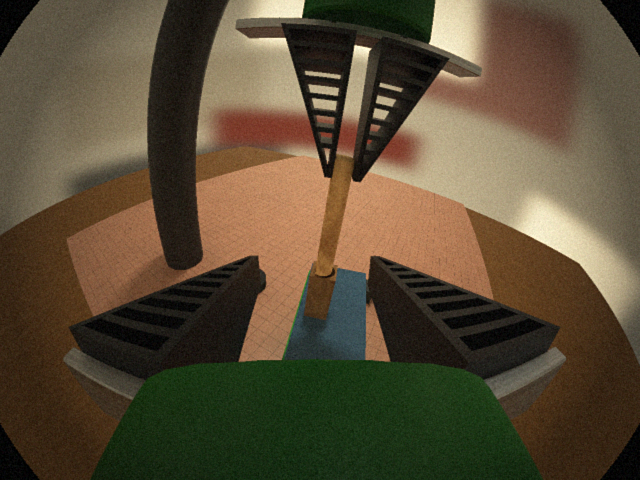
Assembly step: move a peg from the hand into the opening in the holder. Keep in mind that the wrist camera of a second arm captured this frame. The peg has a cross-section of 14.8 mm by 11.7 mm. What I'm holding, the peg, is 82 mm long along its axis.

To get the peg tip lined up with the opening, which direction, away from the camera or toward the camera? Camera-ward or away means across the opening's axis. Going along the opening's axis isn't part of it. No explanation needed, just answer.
away
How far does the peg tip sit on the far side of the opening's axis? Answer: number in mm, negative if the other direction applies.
-3.2
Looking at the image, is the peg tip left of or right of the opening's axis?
left
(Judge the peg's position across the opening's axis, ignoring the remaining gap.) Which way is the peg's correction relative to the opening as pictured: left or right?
Right
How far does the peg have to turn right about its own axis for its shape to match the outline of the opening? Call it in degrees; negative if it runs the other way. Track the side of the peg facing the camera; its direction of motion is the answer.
-8
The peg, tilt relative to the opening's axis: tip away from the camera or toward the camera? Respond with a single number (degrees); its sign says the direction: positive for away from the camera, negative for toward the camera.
1
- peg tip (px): [321, 270]
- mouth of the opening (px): [324, 270]
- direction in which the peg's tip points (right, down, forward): [-0.14, 0.83, 0.53]
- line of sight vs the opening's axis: 52 deg
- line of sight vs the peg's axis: 50 deg
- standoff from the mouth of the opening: 2.3 mm
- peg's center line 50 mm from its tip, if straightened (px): [333, 207]
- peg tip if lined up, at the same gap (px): [324, 268]
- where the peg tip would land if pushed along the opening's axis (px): [321, 272]
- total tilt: 1 deg
